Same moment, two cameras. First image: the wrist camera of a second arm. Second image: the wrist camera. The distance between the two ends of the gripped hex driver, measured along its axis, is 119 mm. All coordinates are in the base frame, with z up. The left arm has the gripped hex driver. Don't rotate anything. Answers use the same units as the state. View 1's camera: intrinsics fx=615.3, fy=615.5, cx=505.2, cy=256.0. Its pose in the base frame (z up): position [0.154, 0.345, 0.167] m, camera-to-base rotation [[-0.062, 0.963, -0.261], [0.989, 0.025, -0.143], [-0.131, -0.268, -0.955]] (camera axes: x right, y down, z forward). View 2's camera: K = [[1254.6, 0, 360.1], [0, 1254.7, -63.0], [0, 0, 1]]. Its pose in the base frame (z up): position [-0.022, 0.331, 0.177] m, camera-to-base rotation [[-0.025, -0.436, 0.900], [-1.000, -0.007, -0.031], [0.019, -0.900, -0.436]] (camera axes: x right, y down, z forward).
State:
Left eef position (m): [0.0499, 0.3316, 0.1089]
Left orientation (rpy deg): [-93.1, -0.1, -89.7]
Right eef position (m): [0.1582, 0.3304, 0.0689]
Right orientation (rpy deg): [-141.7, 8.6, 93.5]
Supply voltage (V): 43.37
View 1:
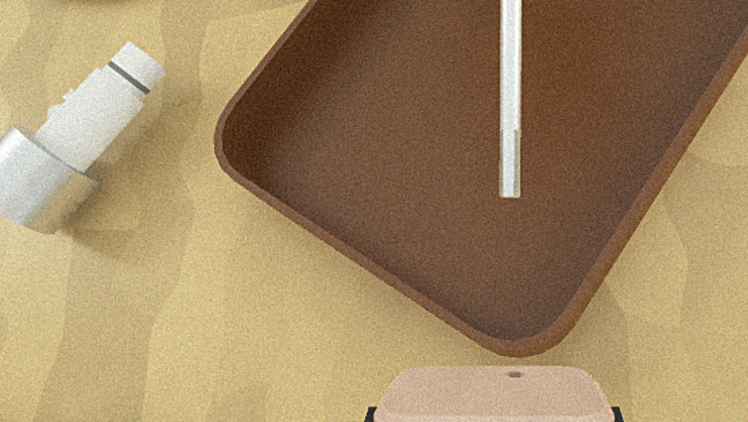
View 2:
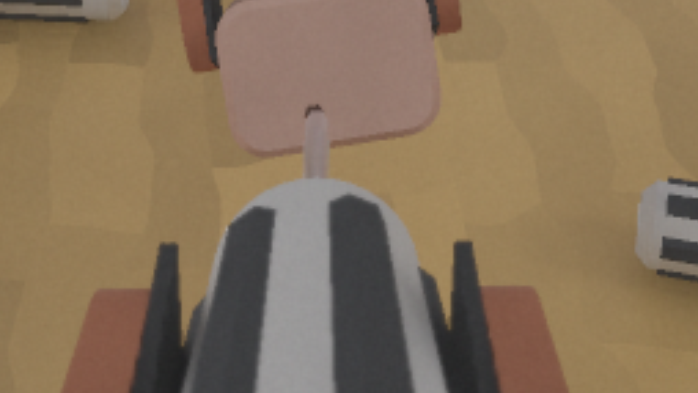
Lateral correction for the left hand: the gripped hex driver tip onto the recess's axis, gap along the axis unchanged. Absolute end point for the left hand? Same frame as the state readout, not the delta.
[0.0480, 0.3321, 0.1041]
